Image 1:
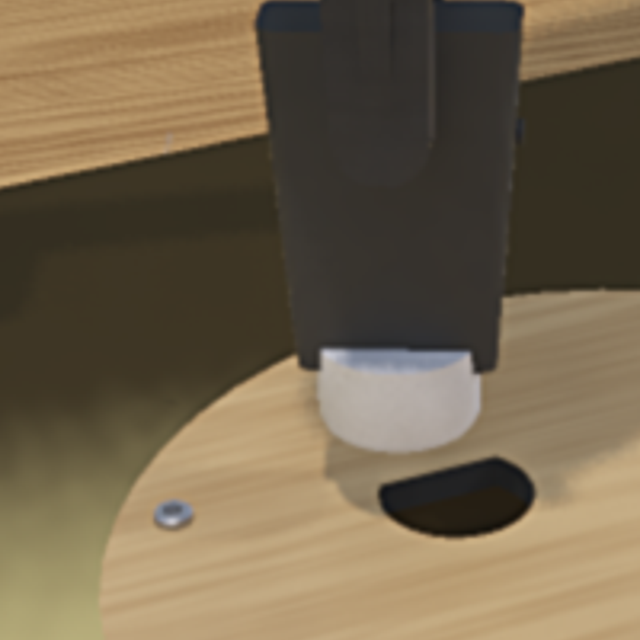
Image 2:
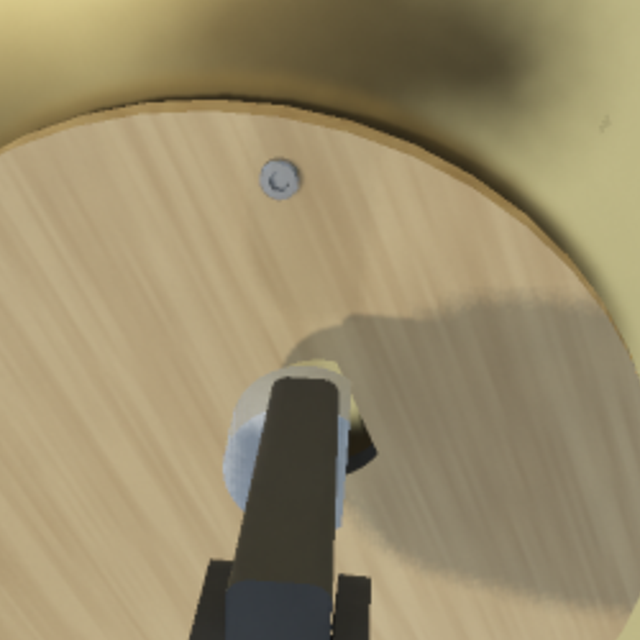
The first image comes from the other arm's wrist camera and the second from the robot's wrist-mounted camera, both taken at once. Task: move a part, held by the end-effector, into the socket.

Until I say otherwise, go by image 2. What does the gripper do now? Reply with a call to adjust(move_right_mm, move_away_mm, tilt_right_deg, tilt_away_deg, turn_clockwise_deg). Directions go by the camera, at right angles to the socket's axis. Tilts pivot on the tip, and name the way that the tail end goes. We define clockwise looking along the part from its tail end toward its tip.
adjust(2.0, 6.9, -1, 0, -26)
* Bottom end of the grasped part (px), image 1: (400, 411)
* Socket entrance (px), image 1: (456, 493)
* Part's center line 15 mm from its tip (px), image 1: (397, 304)
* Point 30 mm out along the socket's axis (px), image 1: (454, 287)
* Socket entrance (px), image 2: (320, 421)
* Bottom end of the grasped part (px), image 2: (306, 427)
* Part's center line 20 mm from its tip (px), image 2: (296, 514)
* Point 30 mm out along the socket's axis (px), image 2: (305, 542)
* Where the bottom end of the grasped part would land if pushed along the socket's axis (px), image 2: (312, 379)
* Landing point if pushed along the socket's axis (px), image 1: (402, 498)
